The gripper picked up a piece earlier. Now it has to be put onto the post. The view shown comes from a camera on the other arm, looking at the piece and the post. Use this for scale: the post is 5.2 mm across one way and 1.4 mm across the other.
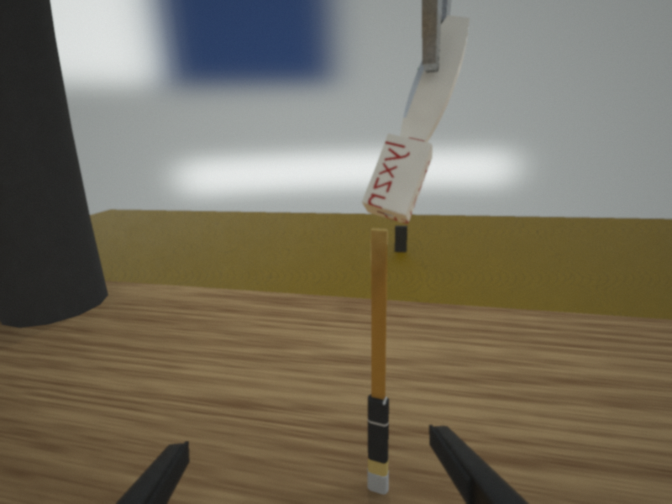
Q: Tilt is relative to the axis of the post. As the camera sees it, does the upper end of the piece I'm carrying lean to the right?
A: Yes
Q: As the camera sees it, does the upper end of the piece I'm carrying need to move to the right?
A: No
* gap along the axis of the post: 0.0042 m
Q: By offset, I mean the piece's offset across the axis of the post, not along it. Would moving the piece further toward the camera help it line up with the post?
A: Yes
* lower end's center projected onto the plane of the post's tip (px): (384, 226)
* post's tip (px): (379, 228)
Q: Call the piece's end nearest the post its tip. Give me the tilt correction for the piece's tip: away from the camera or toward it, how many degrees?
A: Away from the camera, 27°
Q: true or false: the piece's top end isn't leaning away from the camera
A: false
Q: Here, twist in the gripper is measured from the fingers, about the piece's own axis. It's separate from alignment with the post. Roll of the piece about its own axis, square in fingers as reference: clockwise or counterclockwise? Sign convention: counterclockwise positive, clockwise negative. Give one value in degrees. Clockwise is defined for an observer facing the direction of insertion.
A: -4
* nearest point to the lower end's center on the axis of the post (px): (379, 215)
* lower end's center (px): (385, 213)
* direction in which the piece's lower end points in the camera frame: [-0.36, 0.93, -0.09]
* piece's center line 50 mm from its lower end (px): (437, 74)
